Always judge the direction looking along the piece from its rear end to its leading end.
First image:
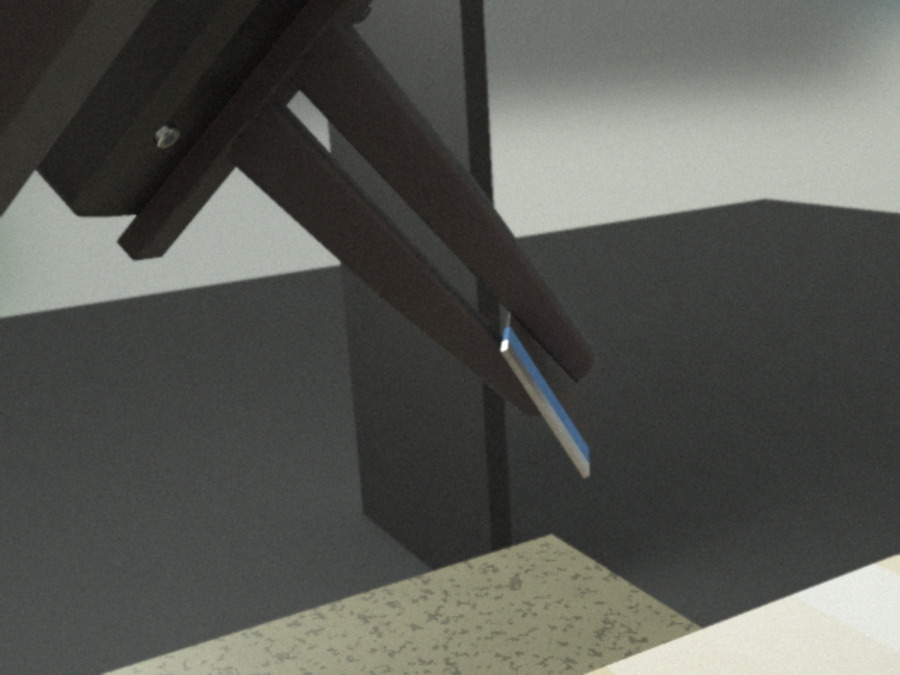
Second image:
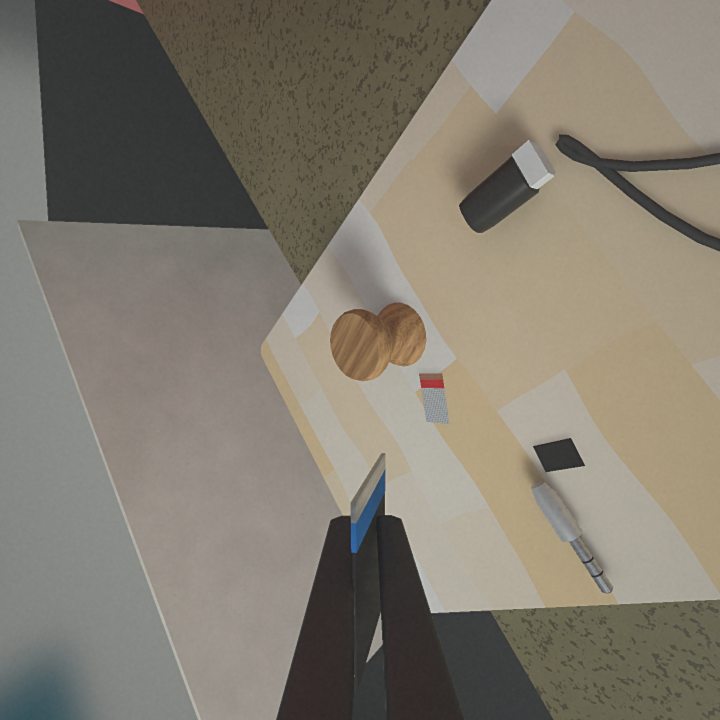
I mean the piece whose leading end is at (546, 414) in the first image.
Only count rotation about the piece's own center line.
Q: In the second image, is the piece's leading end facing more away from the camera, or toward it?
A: Toward
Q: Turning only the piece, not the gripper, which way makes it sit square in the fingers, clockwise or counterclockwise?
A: Clockwise
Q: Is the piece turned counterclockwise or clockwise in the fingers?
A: Counterclockwise
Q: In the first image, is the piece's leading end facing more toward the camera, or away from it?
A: Toward
